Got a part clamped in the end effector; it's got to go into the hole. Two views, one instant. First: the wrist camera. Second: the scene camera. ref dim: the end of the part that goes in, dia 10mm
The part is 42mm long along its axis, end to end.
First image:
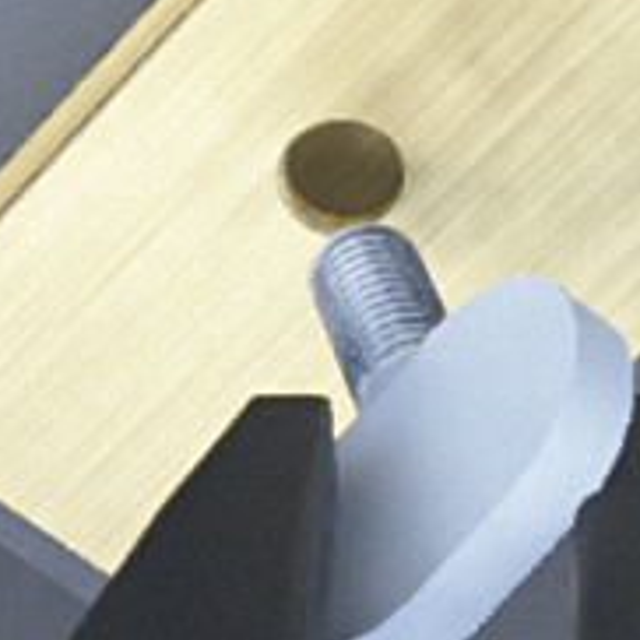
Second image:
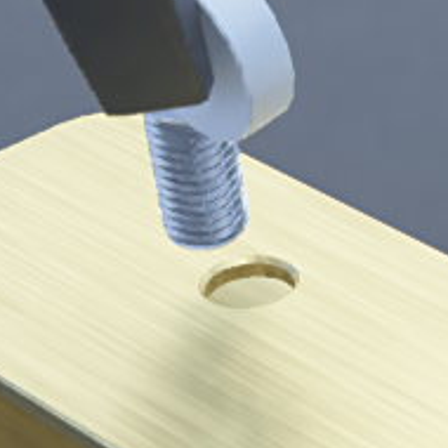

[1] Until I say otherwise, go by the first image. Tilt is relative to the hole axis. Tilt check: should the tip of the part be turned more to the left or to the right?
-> right
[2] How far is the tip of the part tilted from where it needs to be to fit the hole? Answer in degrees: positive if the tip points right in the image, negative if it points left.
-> -15°
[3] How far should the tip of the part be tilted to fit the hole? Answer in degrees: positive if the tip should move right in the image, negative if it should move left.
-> +15°
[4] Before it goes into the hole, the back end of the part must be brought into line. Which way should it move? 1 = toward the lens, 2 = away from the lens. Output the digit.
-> 2
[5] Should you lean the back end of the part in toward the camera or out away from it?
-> away
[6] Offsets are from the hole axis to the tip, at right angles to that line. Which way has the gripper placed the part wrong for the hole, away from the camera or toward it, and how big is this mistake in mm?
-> Away from the camera, 3 mm.
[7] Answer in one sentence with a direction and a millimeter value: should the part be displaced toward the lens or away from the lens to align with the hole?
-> It should be displaced 3 mm toward the lens.
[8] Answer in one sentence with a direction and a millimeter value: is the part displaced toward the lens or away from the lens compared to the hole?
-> It is displaced 3 mm away from the lens.
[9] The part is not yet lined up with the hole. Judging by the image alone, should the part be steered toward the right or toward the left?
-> Toward the left
